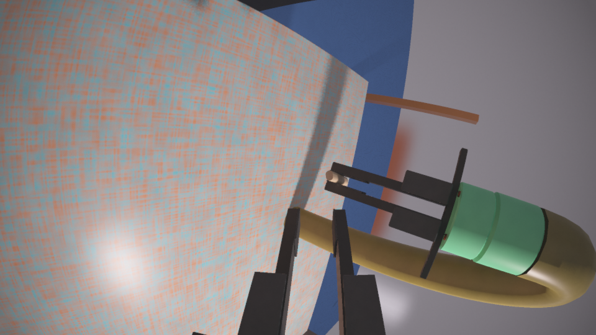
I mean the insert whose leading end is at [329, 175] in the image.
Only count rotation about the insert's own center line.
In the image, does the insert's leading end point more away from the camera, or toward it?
Toward
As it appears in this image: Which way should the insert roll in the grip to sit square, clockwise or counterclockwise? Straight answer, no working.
Clockwise
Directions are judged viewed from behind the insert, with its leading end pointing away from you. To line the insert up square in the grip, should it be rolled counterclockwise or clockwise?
Counterclockwise
